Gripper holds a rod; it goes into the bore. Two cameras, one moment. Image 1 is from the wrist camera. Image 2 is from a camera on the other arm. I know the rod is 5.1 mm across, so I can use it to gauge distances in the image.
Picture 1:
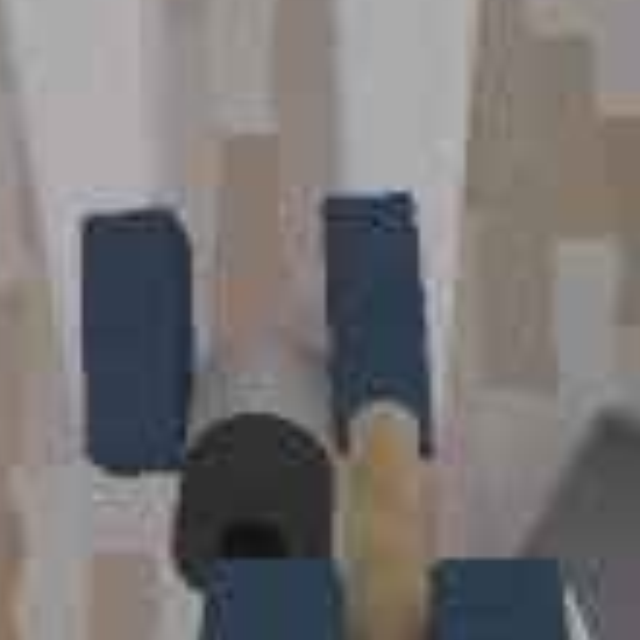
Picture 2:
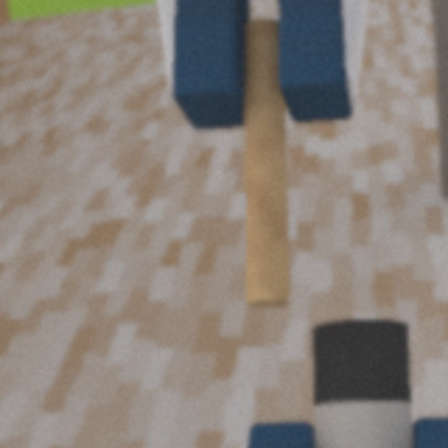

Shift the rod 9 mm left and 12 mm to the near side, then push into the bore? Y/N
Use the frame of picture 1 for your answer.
No. That move goes the wrong way. Move the rod 9 mm left and 12 mm to the far side. Then push it straight in.
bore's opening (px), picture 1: (250, 548)
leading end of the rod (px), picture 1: (383, 431)
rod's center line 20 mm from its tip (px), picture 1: (384, 596)
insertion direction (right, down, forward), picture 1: [0.06, -0.44, 0.90]
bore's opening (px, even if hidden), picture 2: (360, 327)
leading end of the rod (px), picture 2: (268, 304)
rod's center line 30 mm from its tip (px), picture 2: (265, 71)
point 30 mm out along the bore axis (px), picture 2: (351, 108)
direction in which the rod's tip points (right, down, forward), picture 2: [0.02, 0.97, -0.25]
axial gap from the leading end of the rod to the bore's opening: 1 mm
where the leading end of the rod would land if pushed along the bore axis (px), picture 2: (268, 315)
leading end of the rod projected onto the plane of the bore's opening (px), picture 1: (383, 421)
